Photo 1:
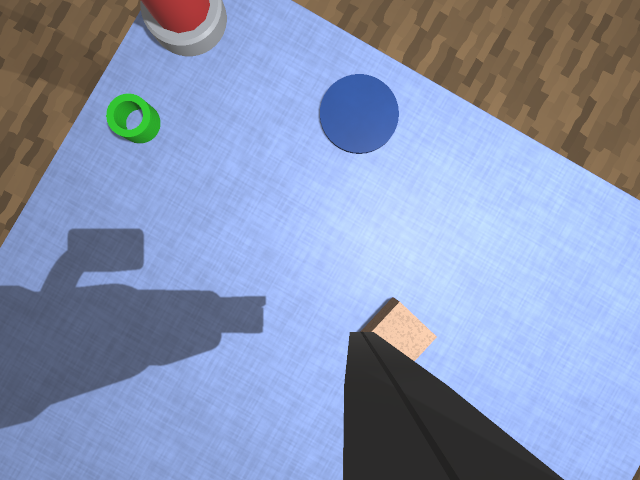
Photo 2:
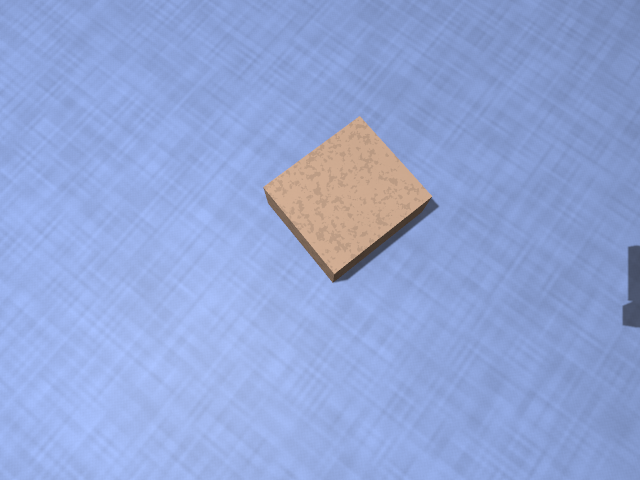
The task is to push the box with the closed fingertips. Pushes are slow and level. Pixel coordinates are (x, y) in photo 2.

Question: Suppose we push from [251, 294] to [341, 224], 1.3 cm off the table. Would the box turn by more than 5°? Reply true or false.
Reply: true
